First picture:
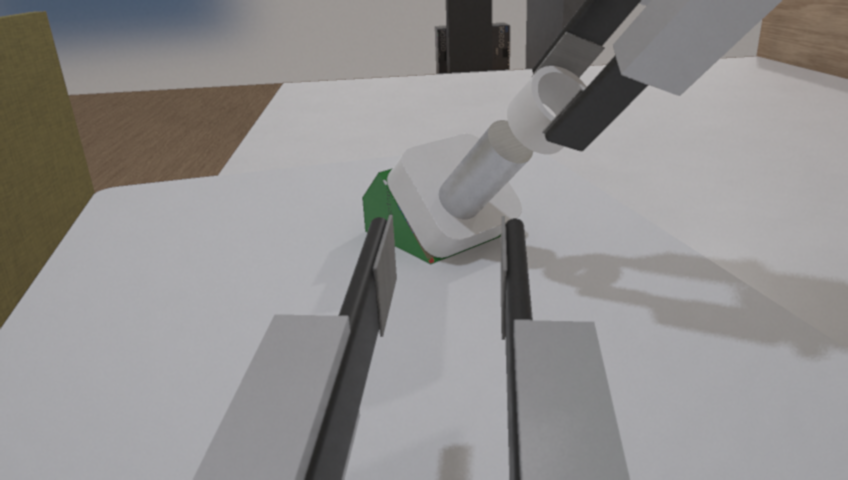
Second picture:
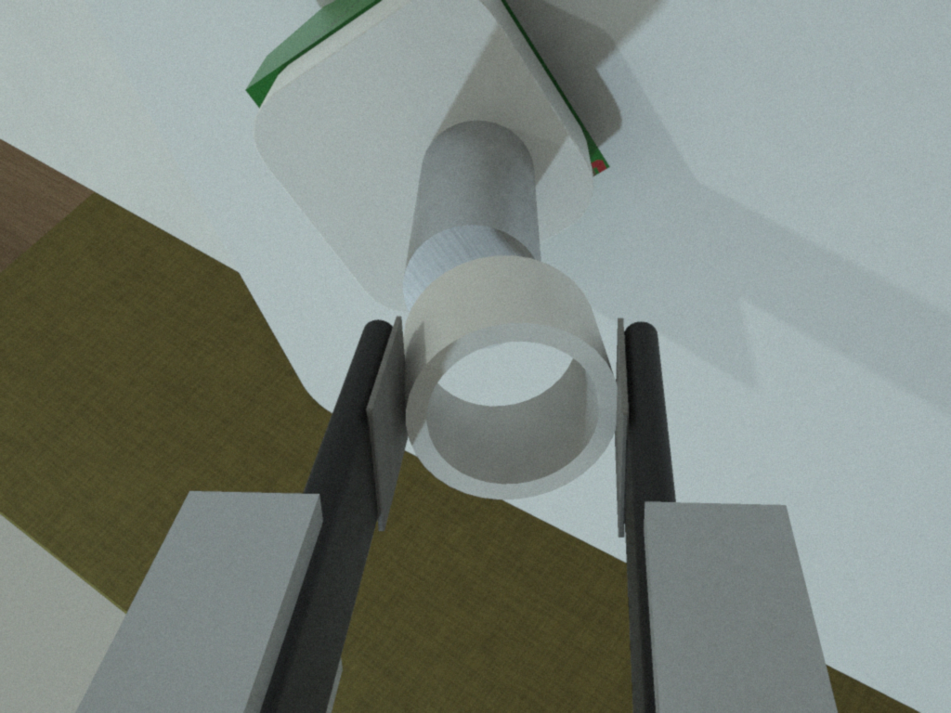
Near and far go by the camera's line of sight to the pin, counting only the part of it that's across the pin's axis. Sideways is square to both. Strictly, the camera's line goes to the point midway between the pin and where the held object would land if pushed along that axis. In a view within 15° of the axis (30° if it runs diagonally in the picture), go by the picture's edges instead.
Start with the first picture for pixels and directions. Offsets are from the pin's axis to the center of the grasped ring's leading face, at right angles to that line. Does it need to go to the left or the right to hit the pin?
left
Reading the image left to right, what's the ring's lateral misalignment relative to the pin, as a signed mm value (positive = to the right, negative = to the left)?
+3.8 mm
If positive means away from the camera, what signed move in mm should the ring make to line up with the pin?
+3.3 mm
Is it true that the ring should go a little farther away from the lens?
Yes
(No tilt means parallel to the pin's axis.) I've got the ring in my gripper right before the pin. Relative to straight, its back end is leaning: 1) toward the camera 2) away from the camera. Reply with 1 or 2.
1
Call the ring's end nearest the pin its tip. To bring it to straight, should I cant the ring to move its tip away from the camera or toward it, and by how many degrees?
Tip toward the camera, 5°
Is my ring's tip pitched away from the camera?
Yes.
